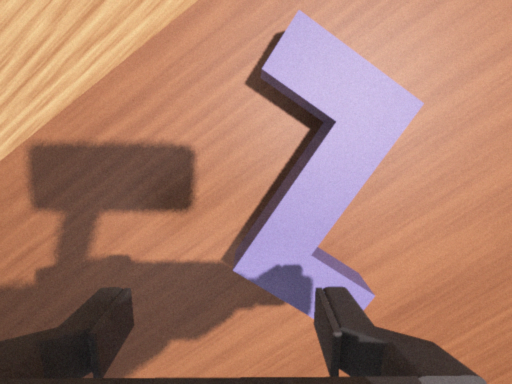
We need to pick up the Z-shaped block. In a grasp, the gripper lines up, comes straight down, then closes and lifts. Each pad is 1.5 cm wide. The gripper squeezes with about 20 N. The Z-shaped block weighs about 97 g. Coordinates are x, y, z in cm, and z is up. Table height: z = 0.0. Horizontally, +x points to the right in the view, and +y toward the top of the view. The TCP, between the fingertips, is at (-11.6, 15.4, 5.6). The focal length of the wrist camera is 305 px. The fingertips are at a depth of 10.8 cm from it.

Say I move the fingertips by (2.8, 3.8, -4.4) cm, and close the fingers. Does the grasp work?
No

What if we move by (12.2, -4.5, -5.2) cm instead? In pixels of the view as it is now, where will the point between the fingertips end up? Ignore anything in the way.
(454, 324)

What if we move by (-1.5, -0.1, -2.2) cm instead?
(192, 278)

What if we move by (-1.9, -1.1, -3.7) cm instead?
(193, 282)

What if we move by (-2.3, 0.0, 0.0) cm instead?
(158, 306)

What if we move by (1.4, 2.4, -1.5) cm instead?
(262, 227)

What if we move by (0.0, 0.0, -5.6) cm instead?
(233, 245)

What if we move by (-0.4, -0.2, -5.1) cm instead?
(226, 252)
